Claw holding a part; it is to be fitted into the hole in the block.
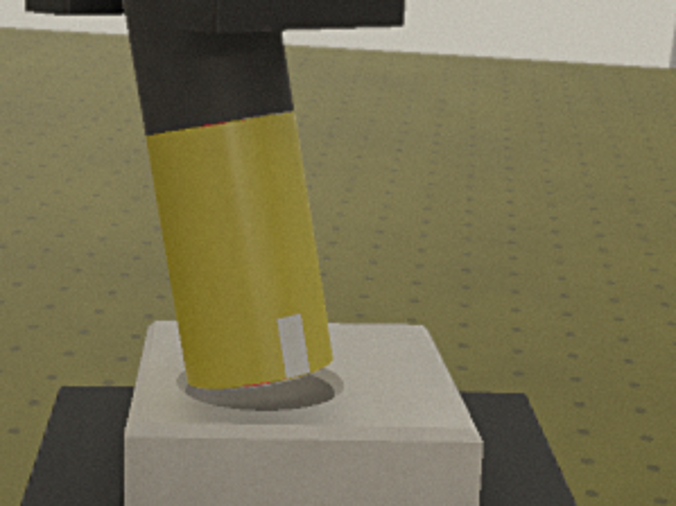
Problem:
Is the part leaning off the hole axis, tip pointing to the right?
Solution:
yes

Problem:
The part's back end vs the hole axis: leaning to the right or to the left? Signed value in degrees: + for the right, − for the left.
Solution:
-10

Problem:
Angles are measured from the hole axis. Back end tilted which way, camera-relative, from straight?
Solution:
Away from the camera.

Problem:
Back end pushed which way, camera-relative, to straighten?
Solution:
Toward the camera.

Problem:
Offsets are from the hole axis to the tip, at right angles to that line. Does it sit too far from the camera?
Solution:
No.

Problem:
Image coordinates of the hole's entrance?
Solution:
(260, 382)

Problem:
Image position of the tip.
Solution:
(260, 373)

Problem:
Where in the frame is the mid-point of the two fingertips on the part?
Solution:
(204, 19)

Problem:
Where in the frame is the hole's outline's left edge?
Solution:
(185, 380)

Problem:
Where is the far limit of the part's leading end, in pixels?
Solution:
(262, 361)

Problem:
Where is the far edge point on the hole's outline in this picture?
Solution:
(260, 359)

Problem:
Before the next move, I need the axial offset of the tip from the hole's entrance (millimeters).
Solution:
2.2

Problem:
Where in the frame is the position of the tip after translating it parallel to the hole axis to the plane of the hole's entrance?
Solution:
(260, 394)
